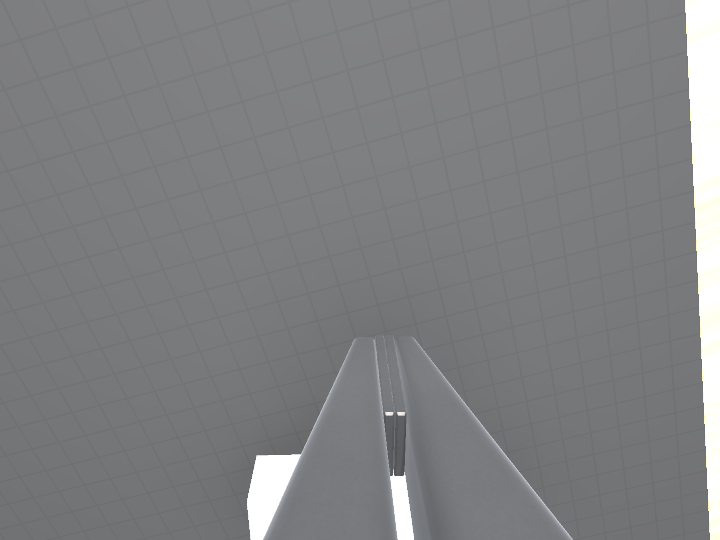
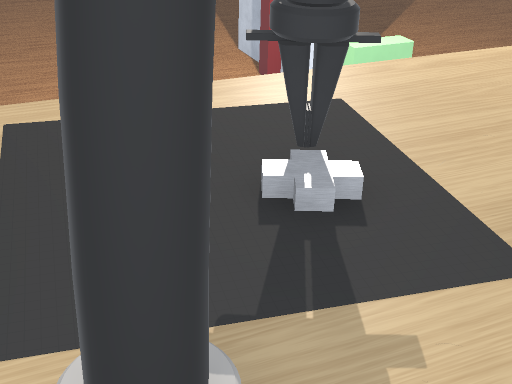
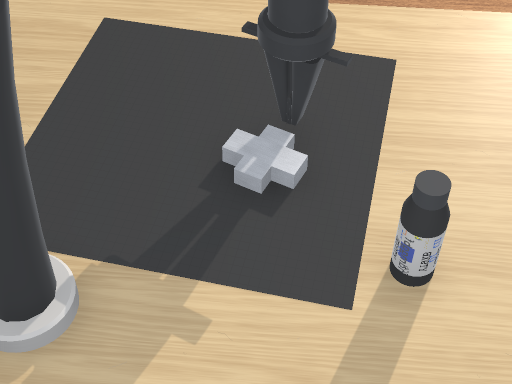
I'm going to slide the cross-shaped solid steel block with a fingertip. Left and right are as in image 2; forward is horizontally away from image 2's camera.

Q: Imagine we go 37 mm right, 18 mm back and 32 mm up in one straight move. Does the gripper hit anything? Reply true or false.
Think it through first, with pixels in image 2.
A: Path of the gripper's tip: (305, 143) to (354, 118)
Height above the table: 15 mm to 47 mm
Nothing is in the way.
Answer: false
